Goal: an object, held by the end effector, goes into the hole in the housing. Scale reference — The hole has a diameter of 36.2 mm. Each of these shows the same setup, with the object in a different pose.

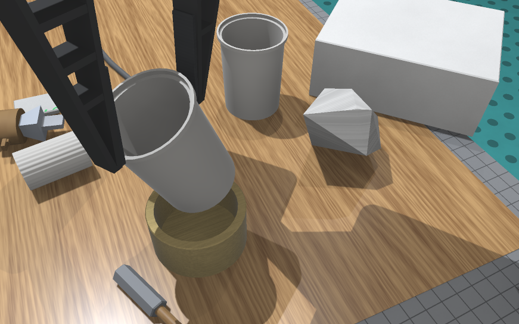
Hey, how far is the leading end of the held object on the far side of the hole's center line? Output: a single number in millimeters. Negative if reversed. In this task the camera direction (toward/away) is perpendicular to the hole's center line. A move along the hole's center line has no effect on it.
9

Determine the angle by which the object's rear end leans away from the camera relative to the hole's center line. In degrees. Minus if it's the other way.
-9

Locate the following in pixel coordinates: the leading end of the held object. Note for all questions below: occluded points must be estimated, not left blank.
[199, 178]

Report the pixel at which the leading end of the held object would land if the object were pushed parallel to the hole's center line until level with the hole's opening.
[200, 190]

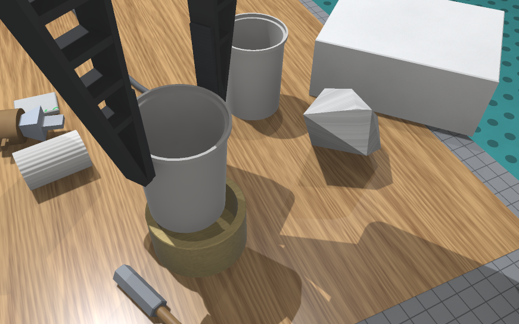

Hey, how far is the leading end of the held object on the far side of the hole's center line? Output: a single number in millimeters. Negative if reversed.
3

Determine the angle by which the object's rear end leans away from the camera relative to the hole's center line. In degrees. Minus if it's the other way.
-3

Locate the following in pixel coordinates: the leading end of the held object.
[187, 200]

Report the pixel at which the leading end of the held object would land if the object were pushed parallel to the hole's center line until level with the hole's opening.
[187, 202]

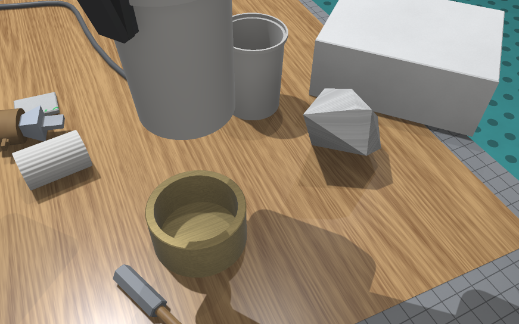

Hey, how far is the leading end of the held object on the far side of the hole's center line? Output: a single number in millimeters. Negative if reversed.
-1

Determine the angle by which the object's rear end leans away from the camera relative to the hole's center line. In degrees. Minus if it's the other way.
-1

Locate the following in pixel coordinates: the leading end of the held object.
[186, 105]

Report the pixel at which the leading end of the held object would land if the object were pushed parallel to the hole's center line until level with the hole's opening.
[200, 208]

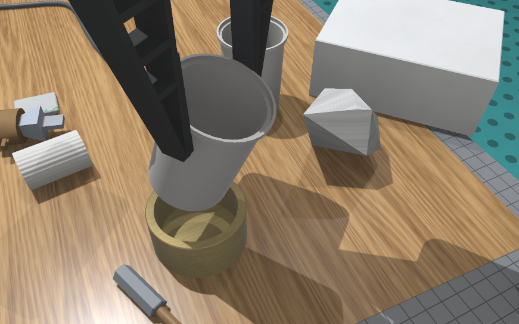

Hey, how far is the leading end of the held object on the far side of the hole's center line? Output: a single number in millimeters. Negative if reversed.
3

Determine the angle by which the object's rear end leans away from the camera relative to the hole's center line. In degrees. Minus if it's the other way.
-11

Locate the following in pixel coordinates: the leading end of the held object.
[189, 175]

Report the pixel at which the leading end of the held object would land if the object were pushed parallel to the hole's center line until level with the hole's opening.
[193, 201]

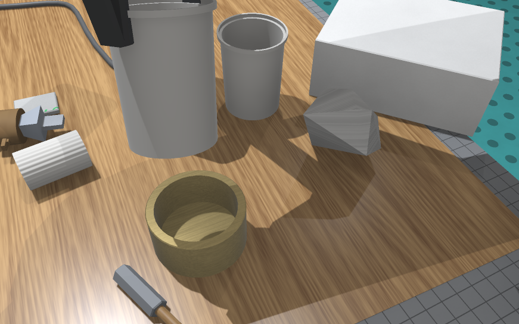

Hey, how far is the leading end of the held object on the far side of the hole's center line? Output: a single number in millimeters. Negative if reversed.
4

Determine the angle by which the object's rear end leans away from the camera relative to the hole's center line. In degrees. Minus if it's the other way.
21

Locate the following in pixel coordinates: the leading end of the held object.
[173, 140]

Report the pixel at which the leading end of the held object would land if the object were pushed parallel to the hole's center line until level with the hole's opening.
[184, 201]

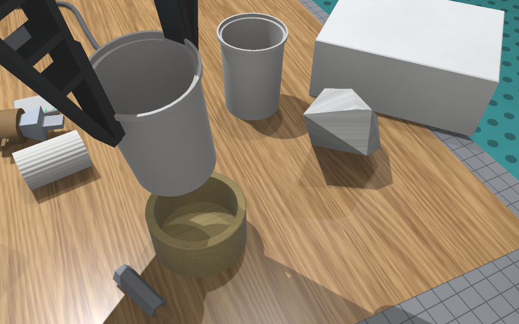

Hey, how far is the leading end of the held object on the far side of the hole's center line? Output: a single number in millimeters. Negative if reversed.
5

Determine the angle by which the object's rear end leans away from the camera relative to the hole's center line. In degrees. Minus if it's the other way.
-7

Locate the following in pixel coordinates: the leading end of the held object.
[175, 161]

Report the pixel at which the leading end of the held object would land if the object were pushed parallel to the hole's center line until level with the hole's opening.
[182, 199]

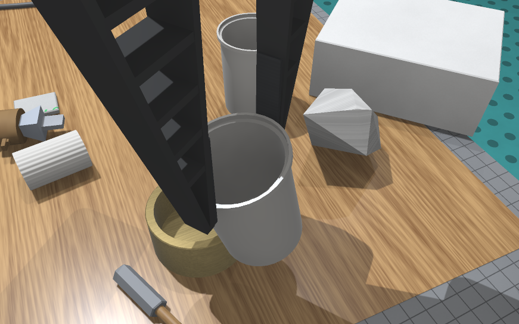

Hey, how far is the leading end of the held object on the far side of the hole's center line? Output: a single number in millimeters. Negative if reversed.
-17

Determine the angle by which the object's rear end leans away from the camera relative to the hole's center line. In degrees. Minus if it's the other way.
-6

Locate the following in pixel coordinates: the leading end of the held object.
[262, 228]

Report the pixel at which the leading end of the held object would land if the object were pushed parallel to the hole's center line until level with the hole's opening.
[261, 234]

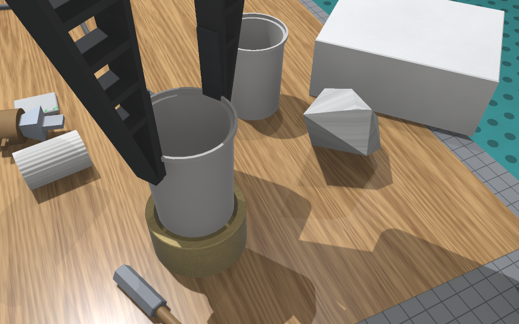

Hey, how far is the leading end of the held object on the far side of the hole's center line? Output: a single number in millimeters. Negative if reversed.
0

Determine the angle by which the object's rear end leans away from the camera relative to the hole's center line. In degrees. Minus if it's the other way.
0

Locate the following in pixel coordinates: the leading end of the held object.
[196, 205]

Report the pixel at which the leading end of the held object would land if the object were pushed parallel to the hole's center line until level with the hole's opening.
[196, 206]
